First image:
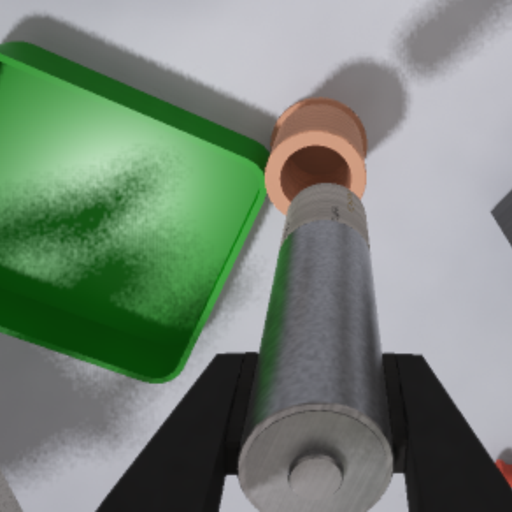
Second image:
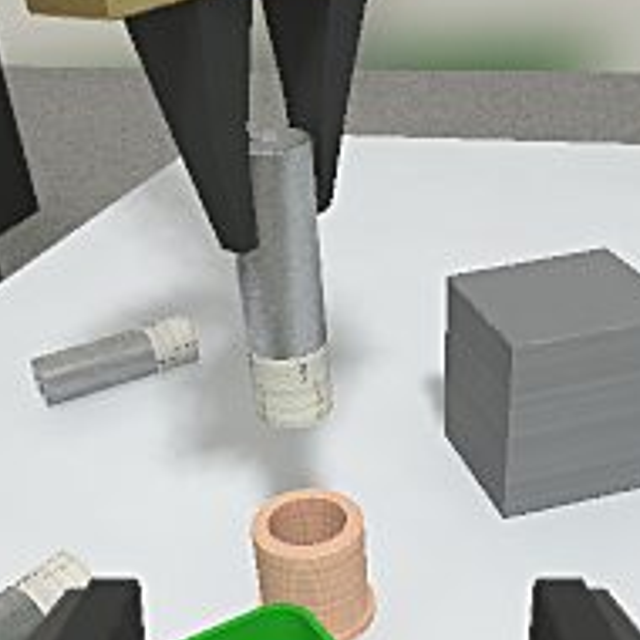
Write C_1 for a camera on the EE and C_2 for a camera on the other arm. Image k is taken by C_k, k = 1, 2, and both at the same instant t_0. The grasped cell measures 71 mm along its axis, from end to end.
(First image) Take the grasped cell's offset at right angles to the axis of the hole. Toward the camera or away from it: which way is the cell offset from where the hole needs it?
Toward
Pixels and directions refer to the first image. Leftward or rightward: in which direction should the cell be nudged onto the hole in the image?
Leftward
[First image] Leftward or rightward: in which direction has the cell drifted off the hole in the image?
Rightward
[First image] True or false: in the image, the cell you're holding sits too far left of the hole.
False
